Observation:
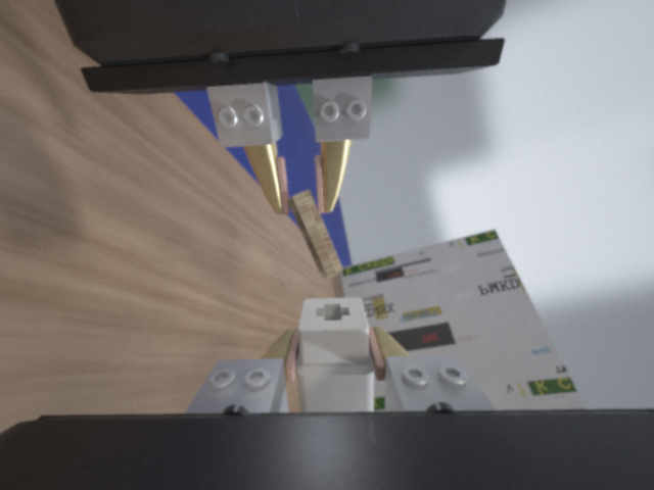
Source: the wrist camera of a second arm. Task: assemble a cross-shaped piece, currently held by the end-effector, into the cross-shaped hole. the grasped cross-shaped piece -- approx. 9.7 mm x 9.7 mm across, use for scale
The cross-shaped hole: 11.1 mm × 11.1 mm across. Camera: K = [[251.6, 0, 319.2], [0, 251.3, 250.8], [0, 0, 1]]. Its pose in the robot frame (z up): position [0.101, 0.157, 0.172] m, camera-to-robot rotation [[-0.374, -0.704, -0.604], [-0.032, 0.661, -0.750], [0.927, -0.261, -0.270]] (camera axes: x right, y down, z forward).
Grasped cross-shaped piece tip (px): [332, 272]
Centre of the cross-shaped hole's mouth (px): [332, 311]
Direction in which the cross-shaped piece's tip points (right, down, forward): [0.39, 0.89, 0.25]
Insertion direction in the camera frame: [0.05, 0.97, 0.26]
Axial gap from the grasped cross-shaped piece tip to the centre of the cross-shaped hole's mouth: 3.3 mm
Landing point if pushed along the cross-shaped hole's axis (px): [332, 279]

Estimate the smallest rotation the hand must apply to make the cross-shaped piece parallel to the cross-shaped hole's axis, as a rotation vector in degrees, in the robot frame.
[-8, -18, -5]

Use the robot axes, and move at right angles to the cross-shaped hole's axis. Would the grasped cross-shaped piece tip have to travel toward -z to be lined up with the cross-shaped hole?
No

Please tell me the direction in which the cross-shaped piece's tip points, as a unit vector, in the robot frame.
[-0.92, 0.38, 0.06]

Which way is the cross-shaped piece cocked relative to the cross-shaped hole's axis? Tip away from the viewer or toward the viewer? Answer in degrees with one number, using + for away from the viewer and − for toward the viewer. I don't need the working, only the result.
2

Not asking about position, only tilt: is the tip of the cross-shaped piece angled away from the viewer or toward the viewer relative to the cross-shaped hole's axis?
Away

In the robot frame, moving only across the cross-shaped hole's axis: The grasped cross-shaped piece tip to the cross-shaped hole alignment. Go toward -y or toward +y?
+y

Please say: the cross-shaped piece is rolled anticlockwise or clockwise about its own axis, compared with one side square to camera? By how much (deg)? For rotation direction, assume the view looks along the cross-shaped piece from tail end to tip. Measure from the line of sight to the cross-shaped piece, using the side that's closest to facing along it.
4° clockwise

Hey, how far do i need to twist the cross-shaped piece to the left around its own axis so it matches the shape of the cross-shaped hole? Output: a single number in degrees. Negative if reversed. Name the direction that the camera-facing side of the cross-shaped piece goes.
3

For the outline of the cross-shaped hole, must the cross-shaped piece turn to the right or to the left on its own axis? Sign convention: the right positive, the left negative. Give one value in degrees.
-3

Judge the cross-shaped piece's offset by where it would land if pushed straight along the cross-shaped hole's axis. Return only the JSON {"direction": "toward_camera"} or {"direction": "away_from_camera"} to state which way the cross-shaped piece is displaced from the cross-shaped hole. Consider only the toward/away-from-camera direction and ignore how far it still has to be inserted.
{"direction": "away_from_camera"}

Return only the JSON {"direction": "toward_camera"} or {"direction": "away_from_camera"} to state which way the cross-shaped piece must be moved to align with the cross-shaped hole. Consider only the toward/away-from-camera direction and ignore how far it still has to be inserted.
{"direction": "toward_camera"}

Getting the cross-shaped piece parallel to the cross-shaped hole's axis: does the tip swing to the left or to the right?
Left

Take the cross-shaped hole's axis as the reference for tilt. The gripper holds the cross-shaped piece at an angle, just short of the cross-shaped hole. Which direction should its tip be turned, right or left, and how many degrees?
Left, 20 degrees

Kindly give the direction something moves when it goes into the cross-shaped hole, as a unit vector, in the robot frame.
[-0.85, 0.44, -0.28]
